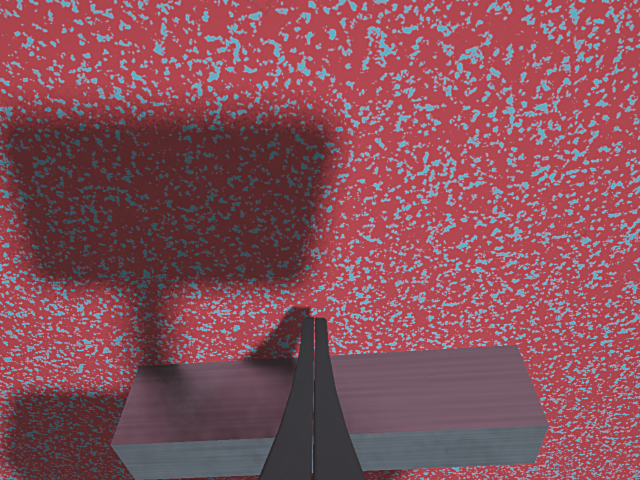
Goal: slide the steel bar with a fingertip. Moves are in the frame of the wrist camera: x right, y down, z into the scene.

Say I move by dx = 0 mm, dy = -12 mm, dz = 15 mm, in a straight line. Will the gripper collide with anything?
Yes.

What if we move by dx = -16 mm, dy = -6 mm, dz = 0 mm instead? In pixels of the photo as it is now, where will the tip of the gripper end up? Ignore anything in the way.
[255, 301]
